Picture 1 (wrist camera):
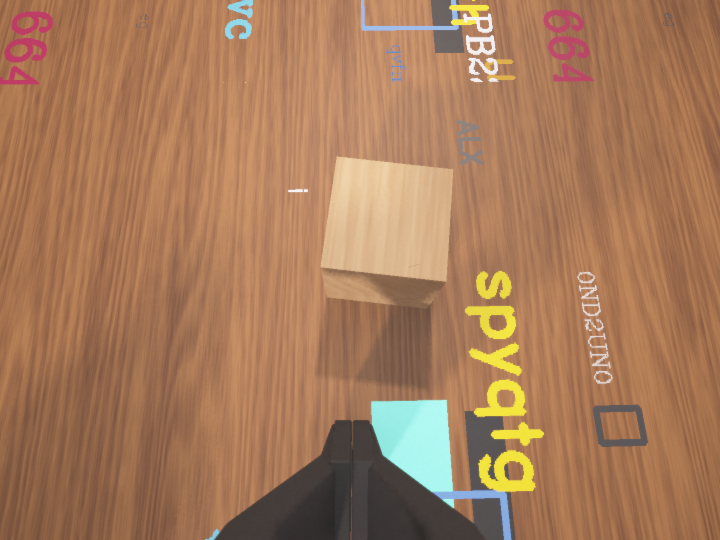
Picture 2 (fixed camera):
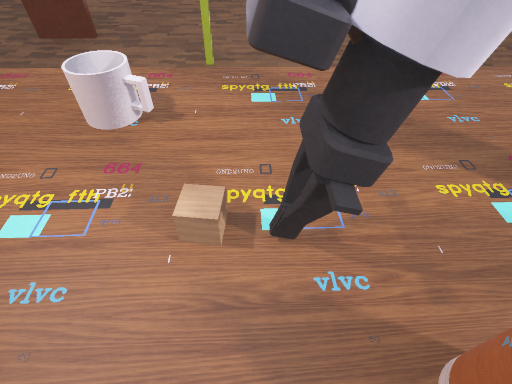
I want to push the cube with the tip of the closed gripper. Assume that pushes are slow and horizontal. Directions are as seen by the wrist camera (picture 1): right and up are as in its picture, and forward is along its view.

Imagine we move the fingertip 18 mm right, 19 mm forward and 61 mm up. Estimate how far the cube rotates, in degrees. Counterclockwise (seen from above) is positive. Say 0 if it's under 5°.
14

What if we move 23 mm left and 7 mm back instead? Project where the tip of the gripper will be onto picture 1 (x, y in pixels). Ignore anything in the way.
[282, 467]

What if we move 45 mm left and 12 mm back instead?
[210, 474]

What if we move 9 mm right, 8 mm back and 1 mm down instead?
[380, 472]
